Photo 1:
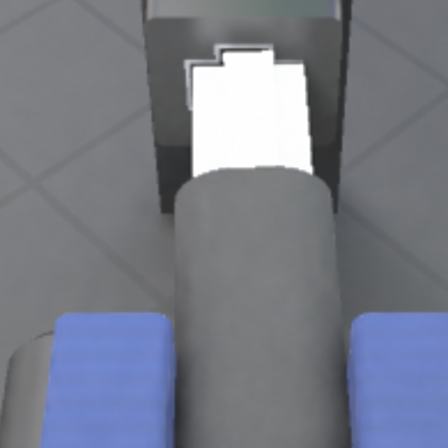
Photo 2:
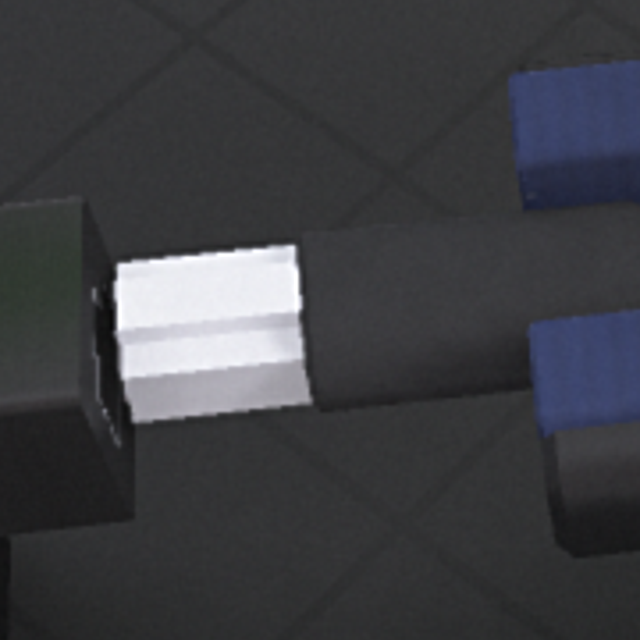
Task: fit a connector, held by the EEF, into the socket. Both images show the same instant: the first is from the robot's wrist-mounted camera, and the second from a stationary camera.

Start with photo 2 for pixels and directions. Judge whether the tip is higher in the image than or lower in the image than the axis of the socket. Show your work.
Tip at [124, 343], socket at [109, 360]
Gap along the axis ≈ 1.6 mm
Pushed straight in, it lands at [105, 345]
Its miss has a component of 15.3 px up in the image
Scale that way ≈ 12.0 px/mm
Offset = 15.3 / 12.0 = 1.3 mm
Final answer: Higher
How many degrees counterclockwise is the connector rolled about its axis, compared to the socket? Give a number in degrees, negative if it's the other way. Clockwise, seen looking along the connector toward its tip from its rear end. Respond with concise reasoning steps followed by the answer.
Across its tip, its midline runs from [122, 286] to [126, 400]
Matched to the socket, that would run from [122, 286] to [126, 400]
So it's rolled about 0°
Final answer: 0
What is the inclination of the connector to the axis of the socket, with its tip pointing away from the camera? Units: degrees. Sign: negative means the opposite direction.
-4
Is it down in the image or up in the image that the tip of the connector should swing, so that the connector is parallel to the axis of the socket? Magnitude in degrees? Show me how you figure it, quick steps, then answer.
Tip at [124, 343]
30 mm back along its center line: [484, 304]
If it were straight, that would be at [483, 302]
The difference has a component of 2.1 px down in the image
At about 11.89 px/mm, that's 2.1 / 11.89 = 0.2 mm
Its rear end leans asin(0.2 / 30) = 0° that way
Final answer: 0°
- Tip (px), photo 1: [248, 85]
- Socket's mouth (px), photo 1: [244, 85]
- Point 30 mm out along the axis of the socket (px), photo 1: [241, 311]
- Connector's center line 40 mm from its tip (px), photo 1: [262, 424]
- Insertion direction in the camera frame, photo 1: [0.00, -0.75, 0.66]
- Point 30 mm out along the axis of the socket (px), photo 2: [467, 319]
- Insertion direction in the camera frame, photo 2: [-0.99, 0.11, -0.05]
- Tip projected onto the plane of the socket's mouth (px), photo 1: [248, 75]
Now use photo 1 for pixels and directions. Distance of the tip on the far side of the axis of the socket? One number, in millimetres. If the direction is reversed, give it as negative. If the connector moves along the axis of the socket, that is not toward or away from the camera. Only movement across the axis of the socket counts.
-1.6
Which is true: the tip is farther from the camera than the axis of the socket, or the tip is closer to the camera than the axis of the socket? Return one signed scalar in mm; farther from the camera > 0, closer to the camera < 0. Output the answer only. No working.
-1.6
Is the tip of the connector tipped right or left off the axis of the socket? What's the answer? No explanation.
Left
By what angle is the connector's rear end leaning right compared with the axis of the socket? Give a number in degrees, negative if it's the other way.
+2
